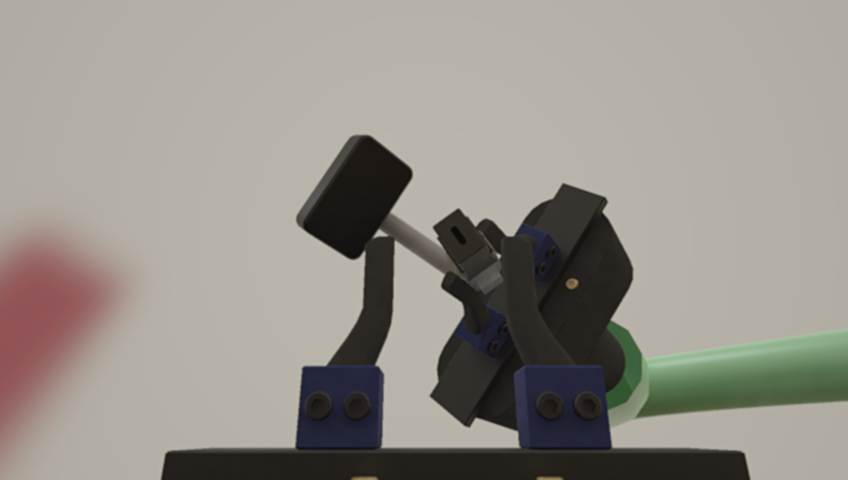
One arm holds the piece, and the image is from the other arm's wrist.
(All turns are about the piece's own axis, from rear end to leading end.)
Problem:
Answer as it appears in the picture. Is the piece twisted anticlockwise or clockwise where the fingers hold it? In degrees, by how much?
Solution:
clockwise, 23°
